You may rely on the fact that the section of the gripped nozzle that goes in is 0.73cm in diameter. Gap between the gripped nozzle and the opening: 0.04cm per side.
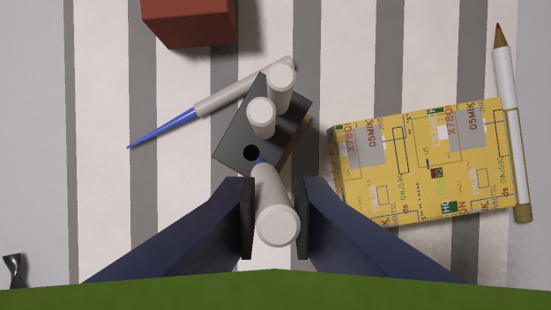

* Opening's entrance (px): (251,152)
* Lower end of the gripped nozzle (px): (258,158)
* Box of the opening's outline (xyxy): [243, 144, 259, 161]
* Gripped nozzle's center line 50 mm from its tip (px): (263,174)
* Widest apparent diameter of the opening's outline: 17 px
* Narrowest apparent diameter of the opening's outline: 17 px
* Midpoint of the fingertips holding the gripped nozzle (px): (274,200)
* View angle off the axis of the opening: 3.1°
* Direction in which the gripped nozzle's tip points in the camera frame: [-0.06, -0.20, 0.98]
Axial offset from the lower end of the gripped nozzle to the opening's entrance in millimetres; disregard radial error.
Can't tell exactly when looking along the axis: roughly 0 to 7 mm. A side view would settle it.
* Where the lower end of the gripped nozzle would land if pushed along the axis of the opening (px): (259,158)
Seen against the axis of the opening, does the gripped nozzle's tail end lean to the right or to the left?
Right
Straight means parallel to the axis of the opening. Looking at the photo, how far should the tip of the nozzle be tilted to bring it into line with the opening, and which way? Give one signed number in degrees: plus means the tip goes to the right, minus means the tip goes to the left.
3.7°
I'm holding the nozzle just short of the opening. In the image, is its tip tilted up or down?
Up
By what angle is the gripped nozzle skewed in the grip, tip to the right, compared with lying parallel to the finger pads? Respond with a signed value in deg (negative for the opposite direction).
-3.9
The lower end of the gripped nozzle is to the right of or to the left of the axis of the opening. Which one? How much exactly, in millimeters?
Right, 3.7 mm
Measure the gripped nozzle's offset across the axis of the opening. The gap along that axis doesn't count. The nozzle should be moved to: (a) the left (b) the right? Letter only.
a
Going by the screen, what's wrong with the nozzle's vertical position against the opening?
It's low
